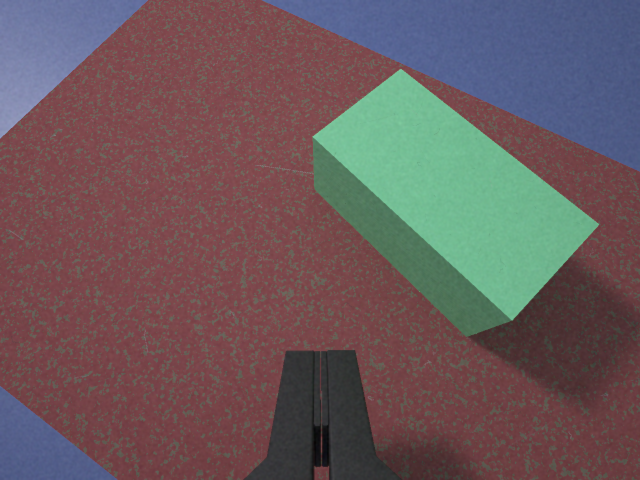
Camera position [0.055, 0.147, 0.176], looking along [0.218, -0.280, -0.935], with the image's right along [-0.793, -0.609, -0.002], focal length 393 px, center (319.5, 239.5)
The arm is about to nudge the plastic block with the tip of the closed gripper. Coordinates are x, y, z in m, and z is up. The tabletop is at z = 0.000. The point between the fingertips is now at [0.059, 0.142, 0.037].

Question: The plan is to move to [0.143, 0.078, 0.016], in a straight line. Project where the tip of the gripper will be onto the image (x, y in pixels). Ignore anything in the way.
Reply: [261, 147]

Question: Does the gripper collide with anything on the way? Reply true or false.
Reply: false

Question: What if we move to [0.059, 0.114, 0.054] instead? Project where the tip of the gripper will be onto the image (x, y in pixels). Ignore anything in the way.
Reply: [375, 293]
